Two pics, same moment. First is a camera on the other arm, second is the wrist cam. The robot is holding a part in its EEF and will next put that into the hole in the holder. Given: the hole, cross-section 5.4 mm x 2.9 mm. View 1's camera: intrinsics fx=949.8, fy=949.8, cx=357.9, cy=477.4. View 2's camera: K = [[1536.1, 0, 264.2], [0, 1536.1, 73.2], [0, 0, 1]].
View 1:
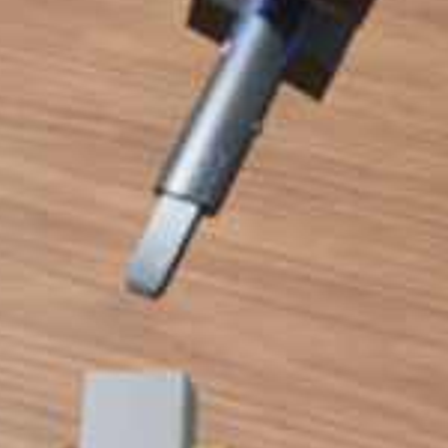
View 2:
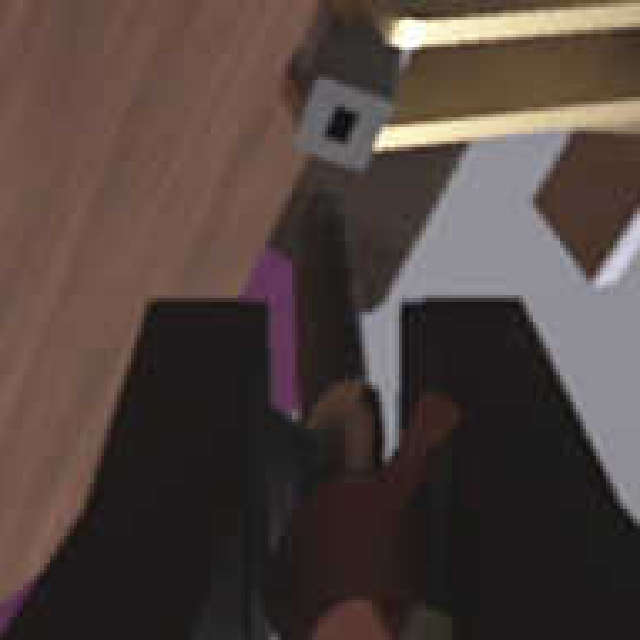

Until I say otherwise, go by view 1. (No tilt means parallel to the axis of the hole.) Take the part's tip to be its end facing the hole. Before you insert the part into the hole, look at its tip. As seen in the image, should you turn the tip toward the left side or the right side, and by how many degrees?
The right side, 21 degrees
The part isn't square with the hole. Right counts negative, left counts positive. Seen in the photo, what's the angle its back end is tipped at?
-21°
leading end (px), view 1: [140, 293]
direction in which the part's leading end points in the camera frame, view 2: [0.00, -0.32, 0.95]
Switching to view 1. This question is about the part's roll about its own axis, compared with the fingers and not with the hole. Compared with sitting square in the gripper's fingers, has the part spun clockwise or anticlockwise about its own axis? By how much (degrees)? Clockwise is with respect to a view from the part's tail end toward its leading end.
clockwise, 26°
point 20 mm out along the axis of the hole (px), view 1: [154, 239]
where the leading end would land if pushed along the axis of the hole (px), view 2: [334, 131]
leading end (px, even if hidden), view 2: [317, 204]
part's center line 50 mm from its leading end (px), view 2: [335, 448]
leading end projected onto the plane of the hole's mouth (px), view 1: [134, 387]
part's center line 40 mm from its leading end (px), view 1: [268, 34]
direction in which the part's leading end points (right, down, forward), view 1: [-0.39, 0.90, -0.18]
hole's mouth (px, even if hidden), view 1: [144, 385]
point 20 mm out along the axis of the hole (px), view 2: [314, 244]
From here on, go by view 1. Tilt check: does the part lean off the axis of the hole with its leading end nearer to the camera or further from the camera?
further
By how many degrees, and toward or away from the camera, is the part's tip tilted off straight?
9 degrees, away from the camera.
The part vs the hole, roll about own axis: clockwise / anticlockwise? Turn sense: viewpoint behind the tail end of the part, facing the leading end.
clockwise
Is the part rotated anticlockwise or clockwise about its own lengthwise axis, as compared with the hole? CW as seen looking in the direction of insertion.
clockwise
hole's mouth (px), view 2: [341, 125]
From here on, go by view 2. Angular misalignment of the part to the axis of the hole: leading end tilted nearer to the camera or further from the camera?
further
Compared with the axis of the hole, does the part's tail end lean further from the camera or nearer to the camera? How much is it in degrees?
nearer, 22°
